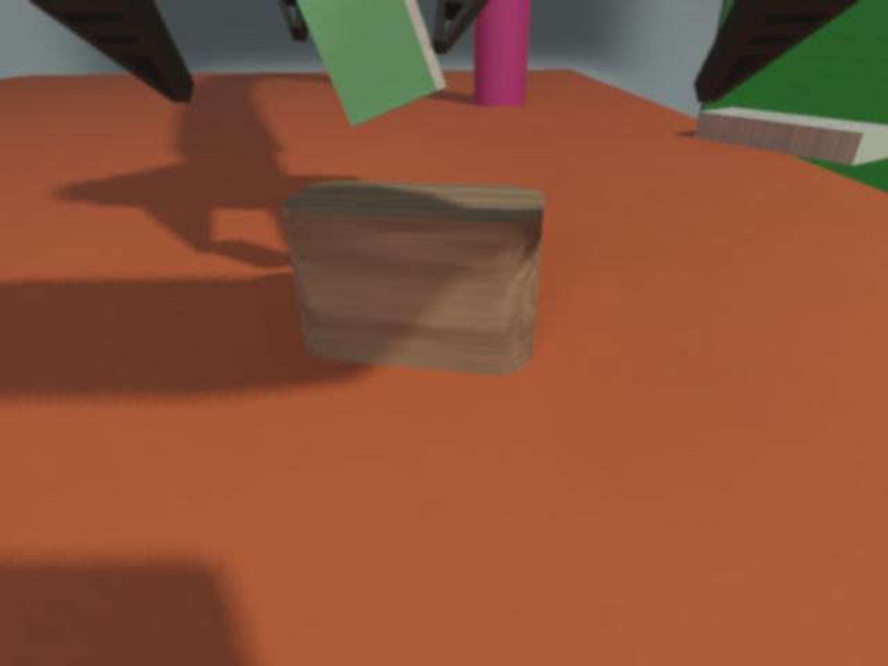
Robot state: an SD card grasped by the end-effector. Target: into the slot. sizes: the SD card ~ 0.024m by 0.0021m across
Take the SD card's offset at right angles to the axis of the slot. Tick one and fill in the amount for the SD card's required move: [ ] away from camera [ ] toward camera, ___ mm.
Toward camera, 5 mm

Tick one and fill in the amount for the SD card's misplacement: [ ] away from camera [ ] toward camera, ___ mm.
Away from camera, 5 mm

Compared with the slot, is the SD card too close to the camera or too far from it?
Too far

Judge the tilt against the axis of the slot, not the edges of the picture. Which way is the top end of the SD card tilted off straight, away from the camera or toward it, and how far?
Away from the camera, 5.2 degrees

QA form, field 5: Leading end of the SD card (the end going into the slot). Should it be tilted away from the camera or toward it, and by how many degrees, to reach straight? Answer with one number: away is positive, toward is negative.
5.2°

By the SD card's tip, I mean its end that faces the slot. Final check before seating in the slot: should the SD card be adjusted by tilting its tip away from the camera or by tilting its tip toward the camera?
It should be adjusted by tilting its tip 5.2° away from the camera.

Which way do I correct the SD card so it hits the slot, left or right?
left

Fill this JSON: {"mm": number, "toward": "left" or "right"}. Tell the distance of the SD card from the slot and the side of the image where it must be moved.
{"mm": 4, "toward": "left"}

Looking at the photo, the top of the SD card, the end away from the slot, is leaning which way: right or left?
left

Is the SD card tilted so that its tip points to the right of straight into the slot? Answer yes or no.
yes
